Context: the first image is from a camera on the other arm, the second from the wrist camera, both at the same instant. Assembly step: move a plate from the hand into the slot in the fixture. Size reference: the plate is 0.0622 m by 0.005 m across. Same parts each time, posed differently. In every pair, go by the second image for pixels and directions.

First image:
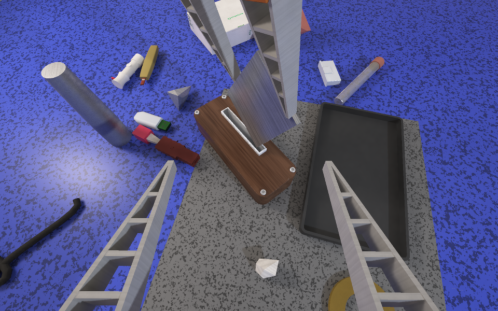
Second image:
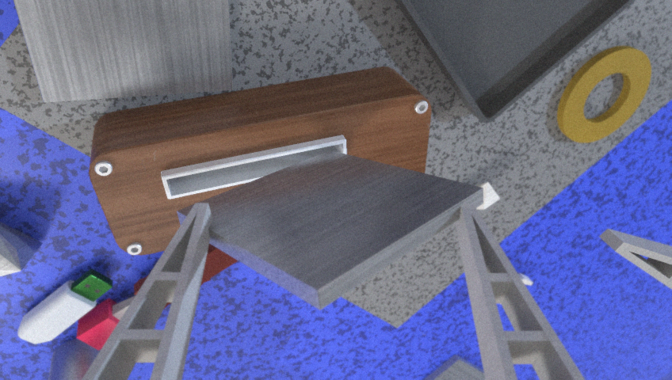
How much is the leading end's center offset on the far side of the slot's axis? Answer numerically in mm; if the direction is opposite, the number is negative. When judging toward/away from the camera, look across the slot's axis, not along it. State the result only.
-3.1
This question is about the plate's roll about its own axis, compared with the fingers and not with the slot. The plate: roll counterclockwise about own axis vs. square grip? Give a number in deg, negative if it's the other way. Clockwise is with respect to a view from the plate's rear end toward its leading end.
8
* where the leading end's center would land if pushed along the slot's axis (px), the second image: (255, 163)

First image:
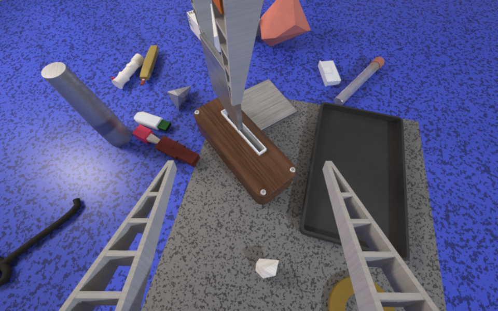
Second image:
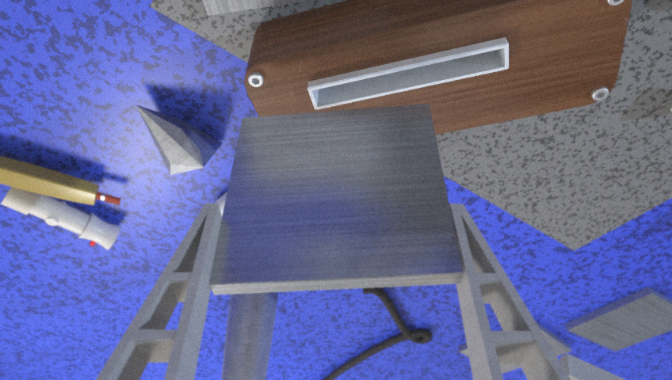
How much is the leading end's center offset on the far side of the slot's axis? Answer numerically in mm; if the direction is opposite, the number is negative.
4.5
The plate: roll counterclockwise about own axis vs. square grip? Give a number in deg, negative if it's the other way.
6
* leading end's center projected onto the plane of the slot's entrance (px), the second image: (335, 97)

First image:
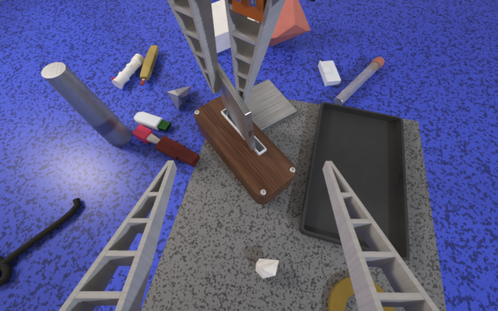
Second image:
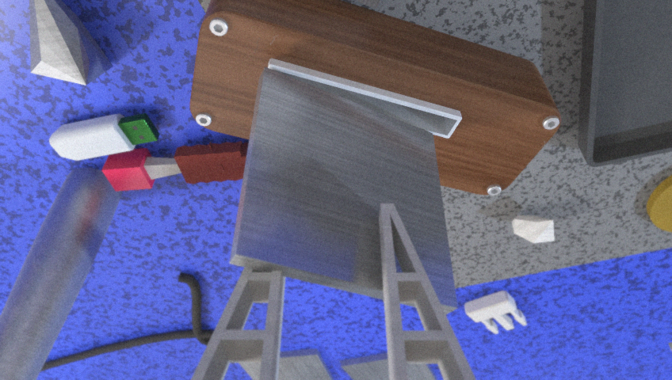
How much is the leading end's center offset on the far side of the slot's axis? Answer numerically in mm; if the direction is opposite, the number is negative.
-0.6
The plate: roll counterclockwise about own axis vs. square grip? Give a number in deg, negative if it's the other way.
-27
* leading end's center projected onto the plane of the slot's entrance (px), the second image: (351, 104)

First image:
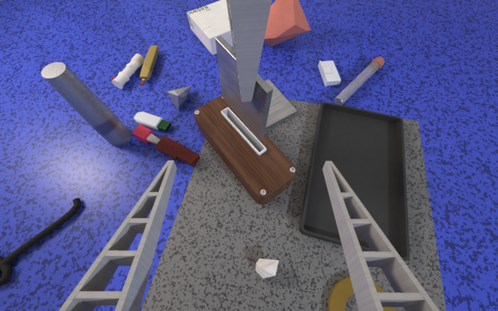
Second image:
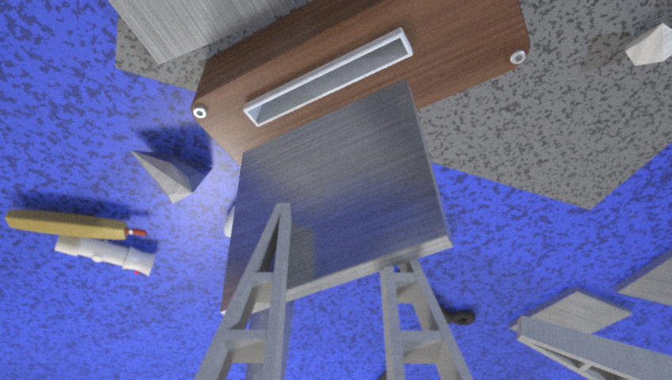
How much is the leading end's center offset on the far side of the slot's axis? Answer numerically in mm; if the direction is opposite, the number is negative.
0.3
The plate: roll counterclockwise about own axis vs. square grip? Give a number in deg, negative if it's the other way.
28
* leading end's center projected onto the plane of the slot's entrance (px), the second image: (324, 84)

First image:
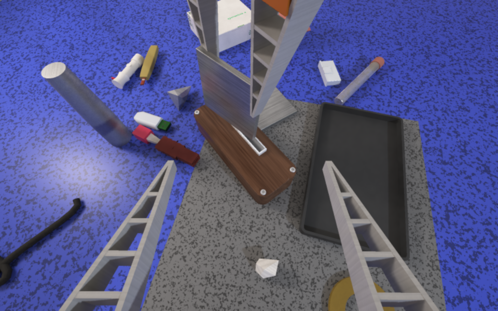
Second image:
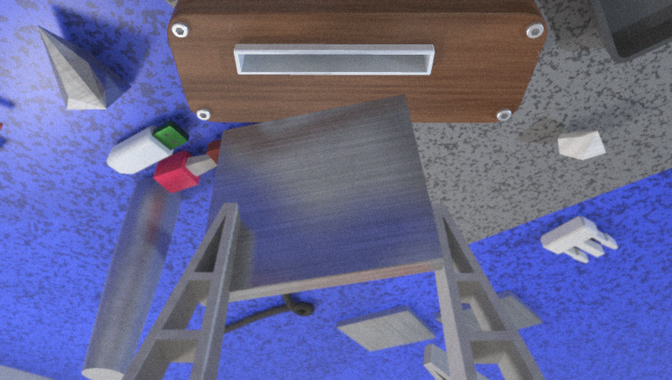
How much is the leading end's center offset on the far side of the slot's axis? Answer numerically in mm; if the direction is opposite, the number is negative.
10.6
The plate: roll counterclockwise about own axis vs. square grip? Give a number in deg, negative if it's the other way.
12
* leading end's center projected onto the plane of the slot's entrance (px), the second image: (314, 87)
